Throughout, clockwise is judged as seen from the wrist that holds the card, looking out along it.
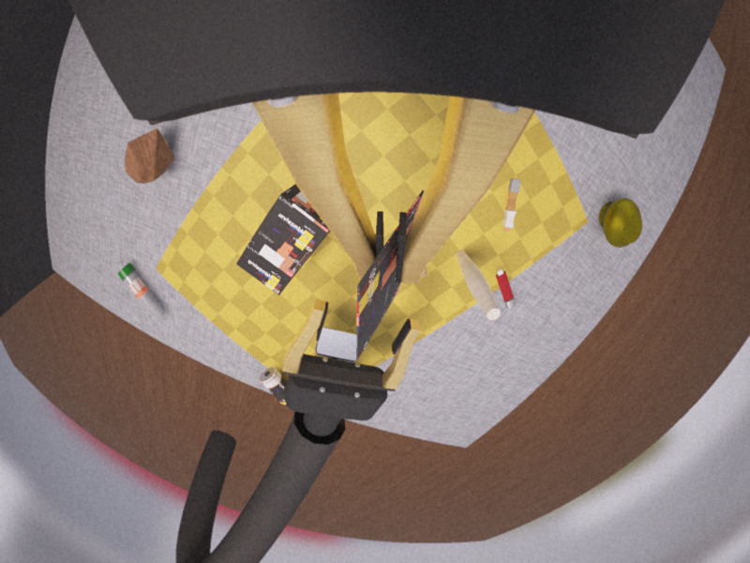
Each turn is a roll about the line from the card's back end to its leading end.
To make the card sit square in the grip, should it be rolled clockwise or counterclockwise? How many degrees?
25.2° counterclockwise
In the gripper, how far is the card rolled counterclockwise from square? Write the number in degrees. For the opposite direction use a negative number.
-25.2
